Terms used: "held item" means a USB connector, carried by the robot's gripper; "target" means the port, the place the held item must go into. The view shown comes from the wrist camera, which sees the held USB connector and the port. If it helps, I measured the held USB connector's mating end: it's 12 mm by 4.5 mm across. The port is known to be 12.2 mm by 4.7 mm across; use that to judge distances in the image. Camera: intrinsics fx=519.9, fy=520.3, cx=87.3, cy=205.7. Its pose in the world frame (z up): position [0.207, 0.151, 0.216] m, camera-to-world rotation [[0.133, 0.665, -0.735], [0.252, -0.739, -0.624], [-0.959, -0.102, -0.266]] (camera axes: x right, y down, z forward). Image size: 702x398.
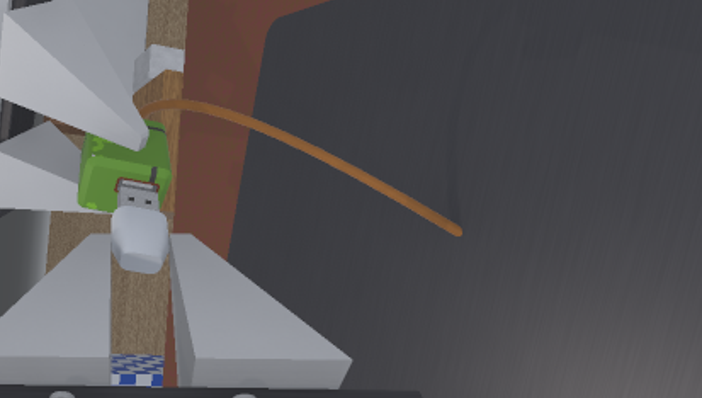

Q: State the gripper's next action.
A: It's lined up and straight, so slide it straight in.
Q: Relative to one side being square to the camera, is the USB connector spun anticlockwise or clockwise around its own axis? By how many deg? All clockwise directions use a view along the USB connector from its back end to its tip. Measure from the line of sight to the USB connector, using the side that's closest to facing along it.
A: 17° clockwise
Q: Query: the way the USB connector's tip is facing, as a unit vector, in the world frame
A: [-0.98, 0.00, -0.18]
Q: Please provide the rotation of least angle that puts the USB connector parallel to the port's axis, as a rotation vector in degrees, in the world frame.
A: [0, 0, 0]
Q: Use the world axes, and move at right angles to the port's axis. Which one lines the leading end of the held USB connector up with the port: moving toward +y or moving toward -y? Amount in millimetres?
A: 0 mm
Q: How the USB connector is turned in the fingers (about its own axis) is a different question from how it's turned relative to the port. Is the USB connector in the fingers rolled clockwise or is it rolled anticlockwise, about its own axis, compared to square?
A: Clockwise
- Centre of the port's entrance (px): [137, 188]
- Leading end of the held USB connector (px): [137, 194]
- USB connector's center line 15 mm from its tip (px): [139, 226]
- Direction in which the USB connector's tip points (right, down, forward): [0.04, -0.64, 0.77]
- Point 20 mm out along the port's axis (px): [139, 230]
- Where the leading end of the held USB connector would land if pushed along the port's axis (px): [137, 188]
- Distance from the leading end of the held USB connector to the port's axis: 0 mm
